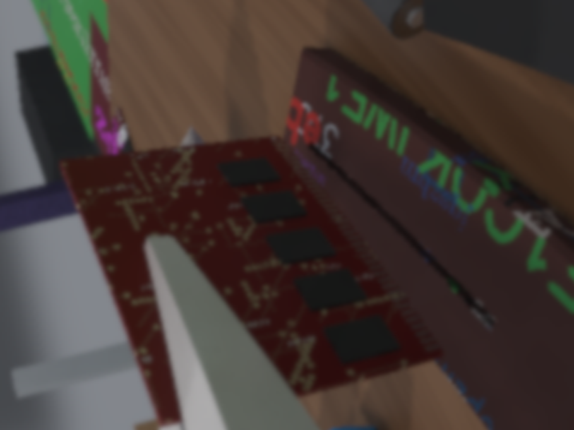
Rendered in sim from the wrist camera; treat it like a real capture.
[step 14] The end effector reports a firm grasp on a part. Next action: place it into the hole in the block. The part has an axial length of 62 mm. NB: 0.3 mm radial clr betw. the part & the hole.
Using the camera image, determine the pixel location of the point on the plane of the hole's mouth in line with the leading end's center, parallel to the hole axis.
(387, 226)

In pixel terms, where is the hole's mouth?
(390, 219)

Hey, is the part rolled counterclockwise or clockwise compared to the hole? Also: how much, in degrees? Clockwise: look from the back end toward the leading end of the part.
clockwise, 6°

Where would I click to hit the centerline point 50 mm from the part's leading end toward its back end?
(155, 261)

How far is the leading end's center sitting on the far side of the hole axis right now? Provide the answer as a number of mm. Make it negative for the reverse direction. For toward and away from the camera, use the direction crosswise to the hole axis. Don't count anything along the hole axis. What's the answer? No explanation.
1.2

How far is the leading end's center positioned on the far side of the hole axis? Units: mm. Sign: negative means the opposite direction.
1.2

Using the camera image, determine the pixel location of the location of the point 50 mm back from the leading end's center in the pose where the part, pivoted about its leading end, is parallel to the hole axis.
(159, 244)

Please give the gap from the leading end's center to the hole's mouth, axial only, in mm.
10.8 mm

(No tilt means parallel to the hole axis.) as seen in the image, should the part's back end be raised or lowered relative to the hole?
it should be raised.

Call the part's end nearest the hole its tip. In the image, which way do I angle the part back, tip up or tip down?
Tip down

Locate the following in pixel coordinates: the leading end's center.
(353, 229)

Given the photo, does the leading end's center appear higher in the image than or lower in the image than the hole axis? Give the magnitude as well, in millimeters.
lower, 1.6 mm

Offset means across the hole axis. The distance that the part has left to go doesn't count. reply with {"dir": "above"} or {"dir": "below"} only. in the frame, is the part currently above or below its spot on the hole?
{"dir": "below"}

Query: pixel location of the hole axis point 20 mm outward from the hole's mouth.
(324, 224)

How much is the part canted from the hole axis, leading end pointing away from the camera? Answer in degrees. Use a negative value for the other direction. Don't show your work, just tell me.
-4

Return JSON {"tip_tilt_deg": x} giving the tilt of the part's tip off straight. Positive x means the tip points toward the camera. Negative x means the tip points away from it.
{"tip_tilt_deg": 4}

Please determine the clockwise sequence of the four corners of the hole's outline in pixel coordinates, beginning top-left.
(311, 142), (490, 316), (486, 324), (309, 149)
